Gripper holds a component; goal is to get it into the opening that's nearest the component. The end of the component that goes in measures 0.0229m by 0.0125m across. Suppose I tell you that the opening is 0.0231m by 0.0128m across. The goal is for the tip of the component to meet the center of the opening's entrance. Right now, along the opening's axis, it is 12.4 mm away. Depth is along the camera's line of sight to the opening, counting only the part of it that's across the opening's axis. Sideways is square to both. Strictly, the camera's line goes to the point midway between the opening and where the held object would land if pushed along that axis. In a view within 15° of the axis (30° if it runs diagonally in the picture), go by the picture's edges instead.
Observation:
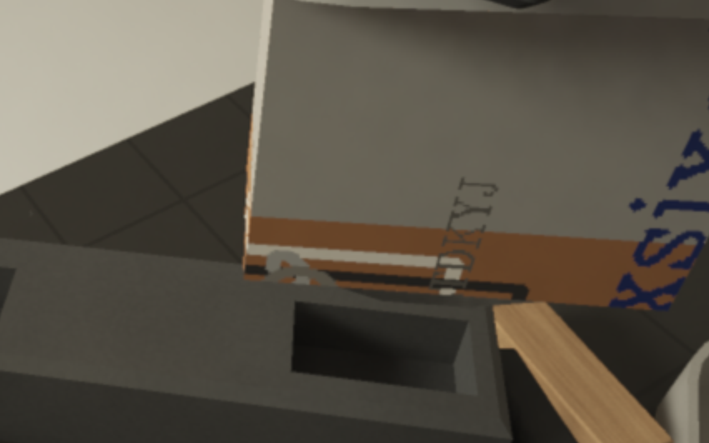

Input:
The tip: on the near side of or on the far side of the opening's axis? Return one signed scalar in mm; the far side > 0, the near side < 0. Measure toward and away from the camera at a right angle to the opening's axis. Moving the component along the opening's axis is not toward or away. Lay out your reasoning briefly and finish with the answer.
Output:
Tip at [422, 288], opening at [381, 345]
Gap along the axis ≈ 12.4 mm
Pushed straight in, it lands at [403, 353]
Its miss has a component of 1.3 px to the near side
Scale that way ≈ 5.61 px/mm
Offset = 1.3 / 5.61 = 0.2 mm
So: -0.2

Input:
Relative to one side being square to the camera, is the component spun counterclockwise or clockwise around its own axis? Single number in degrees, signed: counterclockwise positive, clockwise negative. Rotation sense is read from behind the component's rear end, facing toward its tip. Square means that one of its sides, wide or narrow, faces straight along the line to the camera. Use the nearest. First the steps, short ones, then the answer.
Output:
Across its tip, its midline runs from [380, 285] to [465, 291]
Square to the camera, that would run from [381, 277] to [464, 299]
So it's rolled about 17° counterclockwise
So: 17

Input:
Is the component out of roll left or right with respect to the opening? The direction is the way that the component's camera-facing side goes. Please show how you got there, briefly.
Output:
Across its tip, its midline runs from [380, 285] to [465, 291]
Matched to the opening, that would run from [380, 283] to [465, 292]
So it's rolled about 3° right
So: right

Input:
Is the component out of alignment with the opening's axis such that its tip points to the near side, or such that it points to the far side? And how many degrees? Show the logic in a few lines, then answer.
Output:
If it were straight, the component would be seen about 46° from end-on
It's seen about 46° from end-on
Its rear end leans 46 - 46 = 0°
So: 0 degrees

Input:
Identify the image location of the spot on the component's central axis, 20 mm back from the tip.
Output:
[459, 159]

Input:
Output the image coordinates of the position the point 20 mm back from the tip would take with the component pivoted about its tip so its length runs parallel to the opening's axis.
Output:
[460, 159]

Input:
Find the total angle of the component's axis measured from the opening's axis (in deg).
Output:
0
